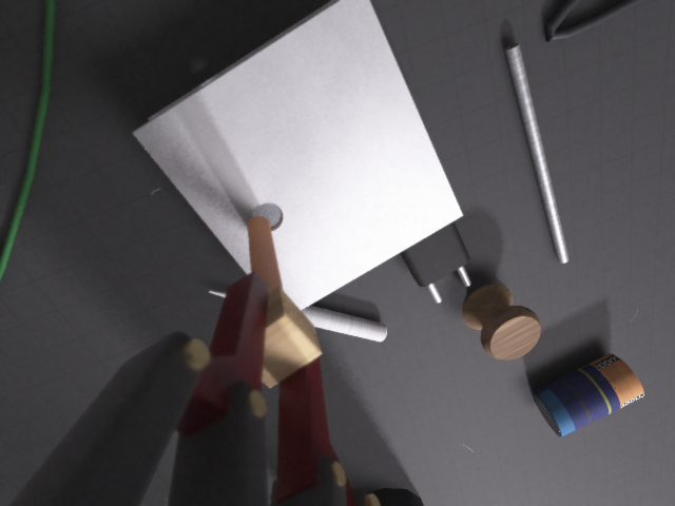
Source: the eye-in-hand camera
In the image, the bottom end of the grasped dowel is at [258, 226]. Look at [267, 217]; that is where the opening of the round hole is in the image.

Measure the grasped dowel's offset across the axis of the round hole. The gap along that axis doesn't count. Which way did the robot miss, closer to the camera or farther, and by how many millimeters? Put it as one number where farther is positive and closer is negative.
+3.5 mm
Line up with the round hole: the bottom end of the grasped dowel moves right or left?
right
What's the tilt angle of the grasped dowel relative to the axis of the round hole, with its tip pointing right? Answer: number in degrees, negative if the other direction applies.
-1
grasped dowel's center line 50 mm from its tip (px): [267, 285]
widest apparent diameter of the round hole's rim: 28 px
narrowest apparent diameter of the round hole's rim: 25 px
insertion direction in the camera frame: [-0.19, -0.45, 0.88]
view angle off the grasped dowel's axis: 22°
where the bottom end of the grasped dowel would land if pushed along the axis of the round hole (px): [258, 225]
